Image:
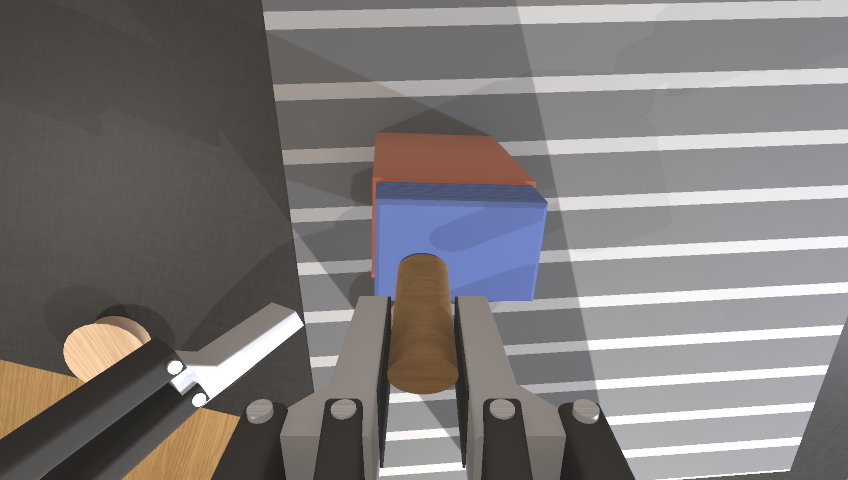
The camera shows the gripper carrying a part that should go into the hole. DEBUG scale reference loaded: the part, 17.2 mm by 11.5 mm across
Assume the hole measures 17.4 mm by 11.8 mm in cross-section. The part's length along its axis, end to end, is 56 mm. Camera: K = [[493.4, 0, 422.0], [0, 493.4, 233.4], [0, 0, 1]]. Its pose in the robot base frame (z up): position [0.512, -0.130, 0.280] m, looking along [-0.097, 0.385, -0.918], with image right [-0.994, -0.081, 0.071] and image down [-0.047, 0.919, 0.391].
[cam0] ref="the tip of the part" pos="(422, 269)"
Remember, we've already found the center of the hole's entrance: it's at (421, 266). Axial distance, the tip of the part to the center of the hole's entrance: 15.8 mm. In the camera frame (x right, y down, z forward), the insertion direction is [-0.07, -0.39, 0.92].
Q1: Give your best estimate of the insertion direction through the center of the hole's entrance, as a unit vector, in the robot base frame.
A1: [0.00, 0.00, -1.00]

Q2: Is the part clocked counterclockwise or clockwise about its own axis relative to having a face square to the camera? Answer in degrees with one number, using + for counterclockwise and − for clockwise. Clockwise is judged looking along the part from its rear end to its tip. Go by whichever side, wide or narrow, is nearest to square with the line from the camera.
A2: -0.1

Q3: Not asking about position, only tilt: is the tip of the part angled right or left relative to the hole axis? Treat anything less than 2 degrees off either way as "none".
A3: right

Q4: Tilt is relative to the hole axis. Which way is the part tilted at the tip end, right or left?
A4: Right

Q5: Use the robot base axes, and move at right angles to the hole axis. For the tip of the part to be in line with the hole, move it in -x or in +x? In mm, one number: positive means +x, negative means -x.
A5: -1

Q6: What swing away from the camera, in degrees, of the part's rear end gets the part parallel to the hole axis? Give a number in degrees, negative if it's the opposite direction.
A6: 0.6

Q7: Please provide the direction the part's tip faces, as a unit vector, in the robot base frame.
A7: [-0.07, 0.00, -1.00]

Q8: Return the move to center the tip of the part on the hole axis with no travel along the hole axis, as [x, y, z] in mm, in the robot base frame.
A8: [-1.3, 7.0, 0.0]

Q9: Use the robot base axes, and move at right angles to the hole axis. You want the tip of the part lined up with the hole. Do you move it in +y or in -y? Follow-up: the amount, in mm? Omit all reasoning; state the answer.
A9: +y, 7 mm

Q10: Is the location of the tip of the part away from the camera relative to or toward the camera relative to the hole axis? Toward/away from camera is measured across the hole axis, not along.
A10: toward

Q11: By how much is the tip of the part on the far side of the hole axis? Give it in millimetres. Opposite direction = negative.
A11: -7

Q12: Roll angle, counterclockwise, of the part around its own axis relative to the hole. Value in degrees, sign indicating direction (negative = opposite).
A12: 2.7

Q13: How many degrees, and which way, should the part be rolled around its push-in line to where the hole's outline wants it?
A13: 2.7° clockwise.

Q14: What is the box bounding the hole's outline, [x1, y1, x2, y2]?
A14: [399, 252, 444, 280]

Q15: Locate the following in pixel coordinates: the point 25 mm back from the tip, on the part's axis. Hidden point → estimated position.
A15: (422, 307)

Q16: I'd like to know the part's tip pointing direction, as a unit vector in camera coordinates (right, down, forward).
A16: [0.00, -0.39, 0.92]

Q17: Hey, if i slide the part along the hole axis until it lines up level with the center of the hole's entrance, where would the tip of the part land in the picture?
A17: (419, 249)

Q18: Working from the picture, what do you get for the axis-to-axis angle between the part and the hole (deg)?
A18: 4.1 degrees
